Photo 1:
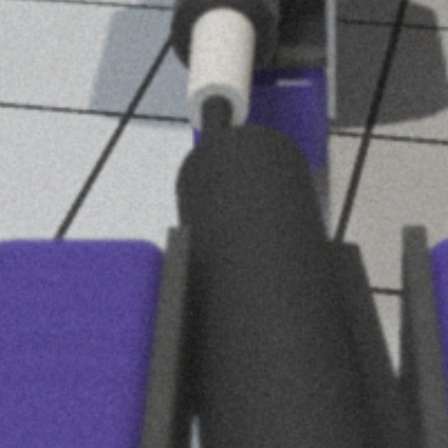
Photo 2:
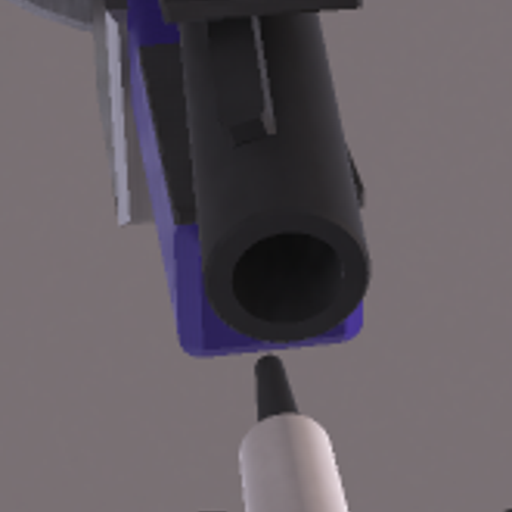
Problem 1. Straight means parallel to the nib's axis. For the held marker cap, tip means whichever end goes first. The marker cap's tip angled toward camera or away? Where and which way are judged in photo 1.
away
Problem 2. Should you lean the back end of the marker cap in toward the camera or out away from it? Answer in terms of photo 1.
away
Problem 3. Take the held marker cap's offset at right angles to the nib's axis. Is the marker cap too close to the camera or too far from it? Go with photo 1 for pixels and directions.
Too close
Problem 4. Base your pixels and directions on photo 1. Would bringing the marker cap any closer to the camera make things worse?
Yes
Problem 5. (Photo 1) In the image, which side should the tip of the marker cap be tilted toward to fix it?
Right
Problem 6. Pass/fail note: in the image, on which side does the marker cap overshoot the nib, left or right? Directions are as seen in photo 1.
Right
